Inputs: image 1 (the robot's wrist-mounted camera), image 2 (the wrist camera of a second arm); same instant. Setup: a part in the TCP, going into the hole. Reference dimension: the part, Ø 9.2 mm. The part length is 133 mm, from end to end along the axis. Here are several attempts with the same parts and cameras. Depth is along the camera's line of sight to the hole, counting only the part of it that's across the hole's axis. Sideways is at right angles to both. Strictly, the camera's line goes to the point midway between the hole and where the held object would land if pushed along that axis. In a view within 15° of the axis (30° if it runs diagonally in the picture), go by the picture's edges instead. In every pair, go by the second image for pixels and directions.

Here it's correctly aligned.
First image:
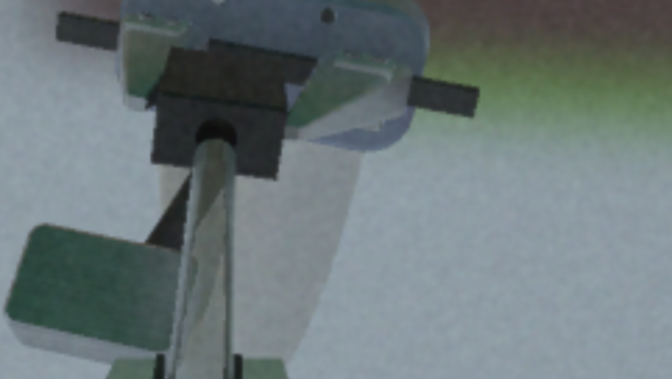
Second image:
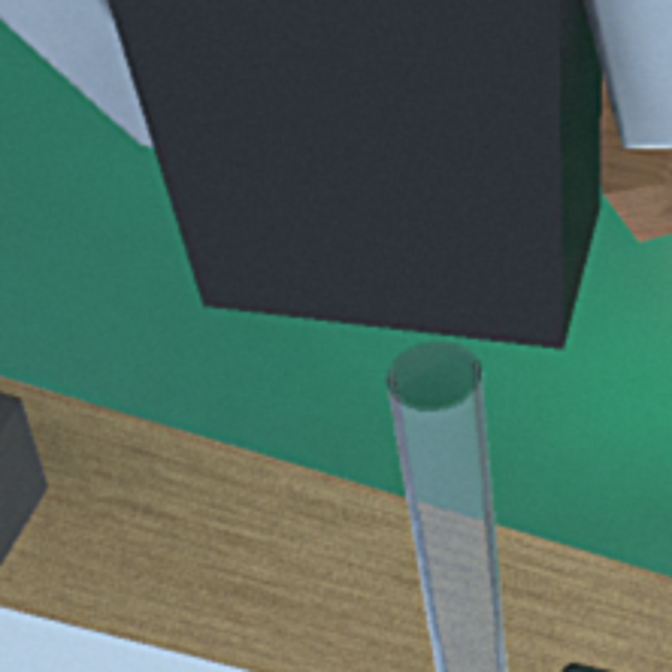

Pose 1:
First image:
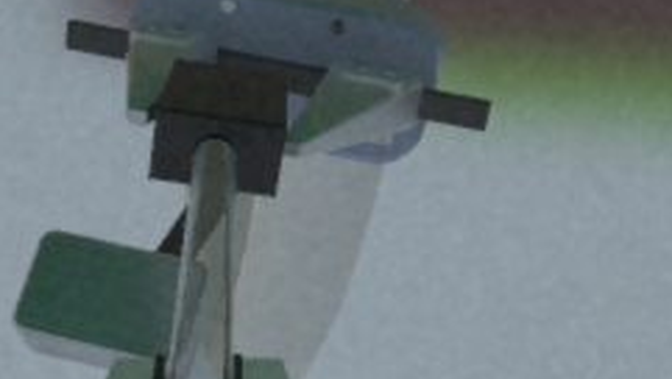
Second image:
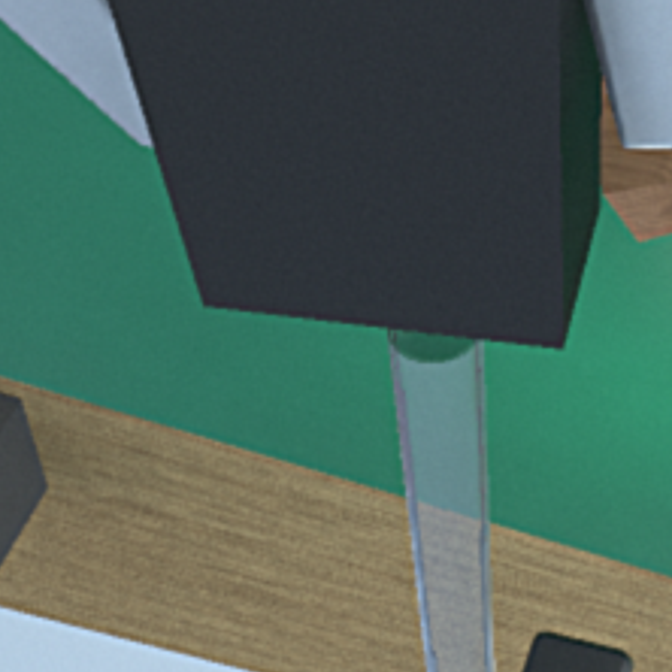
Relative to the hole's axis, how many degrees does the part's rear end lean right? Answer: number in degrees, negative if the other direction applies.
-2
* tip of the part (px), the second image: [435, 328]

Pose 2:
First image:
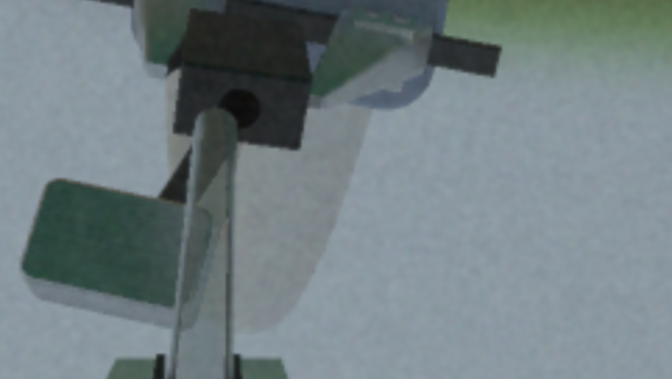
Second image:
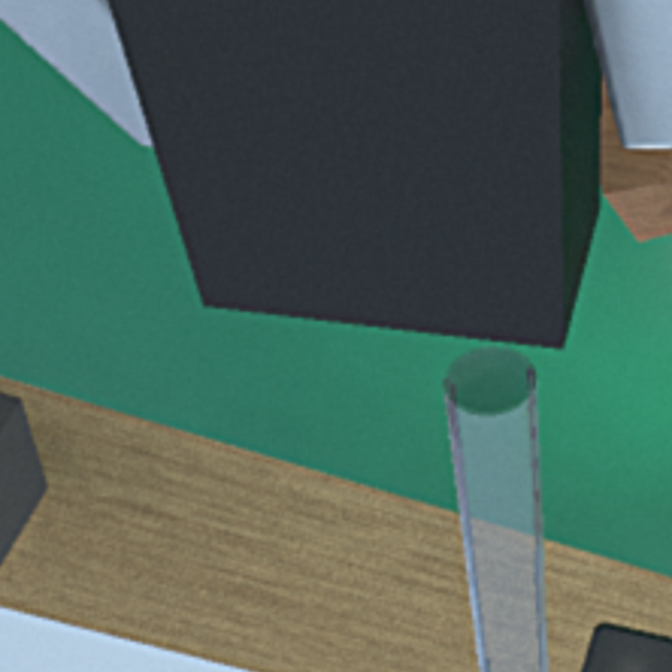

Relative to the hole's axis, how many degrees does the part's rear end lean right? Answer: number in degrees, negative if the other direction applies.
0
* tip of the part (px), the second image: [490, 380]

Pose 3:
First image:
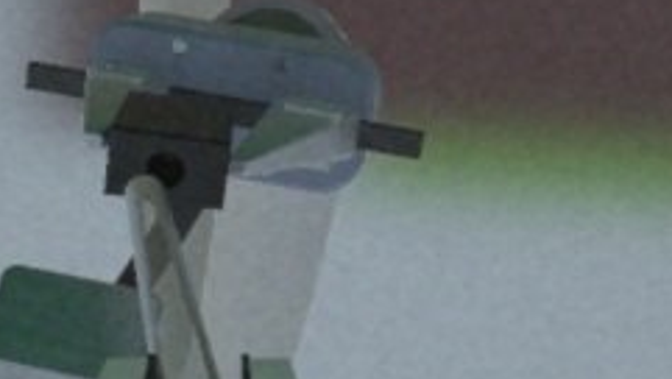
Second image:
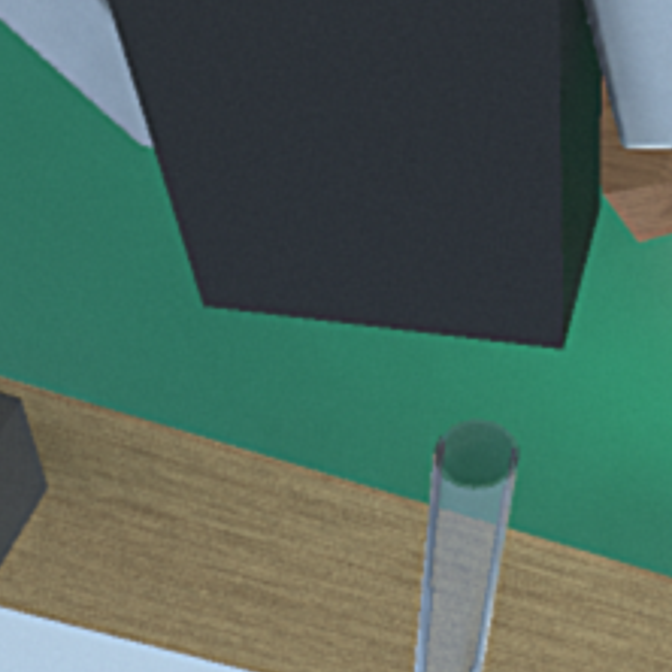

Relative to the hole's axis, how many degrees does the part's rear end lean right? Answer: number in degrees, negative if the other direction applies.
-6
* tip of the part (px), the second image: [477, 453]
